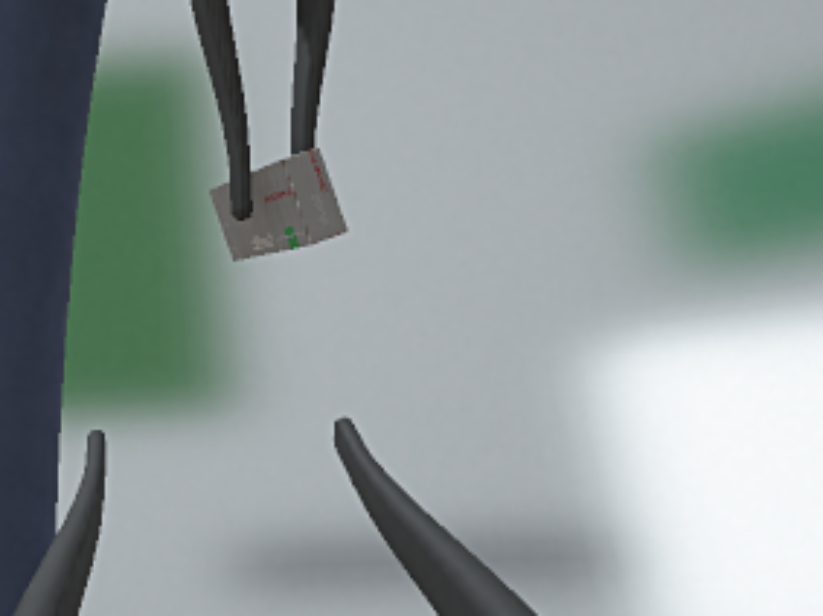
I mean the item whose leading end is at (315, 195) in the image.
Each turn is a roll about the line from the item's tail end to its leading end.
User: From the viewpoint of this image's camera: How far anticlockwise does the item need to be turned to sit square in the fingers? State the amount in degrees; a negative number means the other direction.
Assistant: -20
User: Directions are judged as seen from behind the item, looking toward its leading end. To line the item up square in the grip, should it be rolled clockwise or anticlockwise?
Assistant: Anticlockwise
